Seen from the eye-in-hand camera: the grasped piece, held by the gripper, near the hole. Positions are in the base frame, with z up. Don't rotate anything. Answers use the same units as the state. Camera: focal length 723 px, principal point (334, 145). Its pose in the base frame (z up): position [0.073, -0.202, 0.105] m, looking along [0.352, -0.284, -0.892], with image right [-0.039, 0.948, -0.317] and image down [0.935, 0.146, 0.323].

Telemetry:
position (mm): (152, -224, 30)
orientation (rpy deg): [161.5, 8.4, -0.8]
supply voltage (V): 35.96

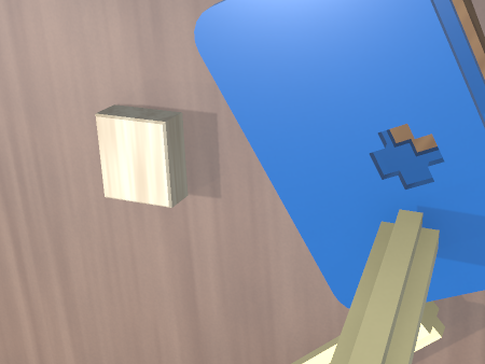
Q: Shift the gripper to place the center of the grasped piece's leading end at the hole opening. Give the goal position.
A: (135, -226, 30)

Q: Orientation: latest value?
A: [161.5, 8.4, -0.8]

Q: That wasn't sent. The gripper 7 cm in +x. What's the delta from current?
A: (70, 0, 0)
